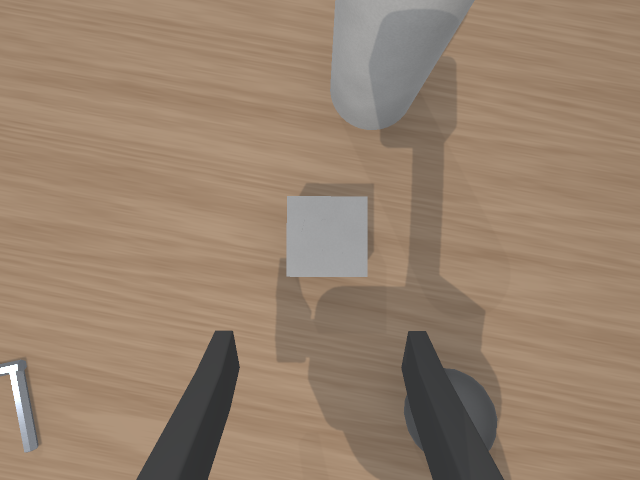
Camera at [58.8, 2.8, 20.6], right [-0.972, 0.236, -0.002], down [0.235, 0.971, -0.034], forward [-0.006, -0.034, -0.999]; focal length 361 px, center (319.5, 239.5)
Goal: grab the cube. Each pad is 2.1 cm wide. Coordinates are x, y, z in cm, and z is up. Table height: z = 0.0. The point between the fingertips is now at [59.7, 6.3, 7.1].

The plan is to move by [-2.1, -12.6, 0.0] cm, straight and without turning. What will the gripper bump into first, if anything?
The cylinder
